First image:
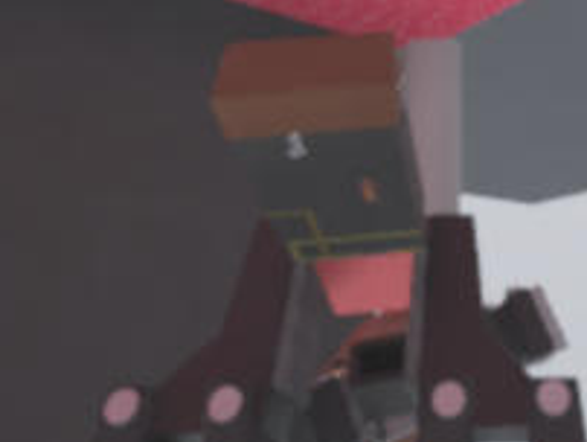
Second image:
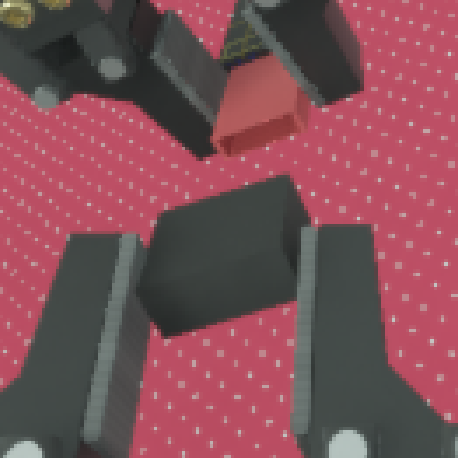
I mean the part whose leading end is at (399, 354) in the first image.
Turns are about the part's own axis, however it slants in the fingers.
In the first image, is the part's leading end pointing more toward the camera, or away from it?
toward

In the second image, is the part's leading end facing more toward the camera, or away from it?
away

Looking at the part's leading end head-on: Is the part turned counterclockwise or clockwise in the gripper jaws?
clockwise

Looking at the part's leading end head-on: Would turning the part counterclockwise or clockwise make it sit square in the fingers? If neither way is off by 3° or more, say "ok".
counterclockwise
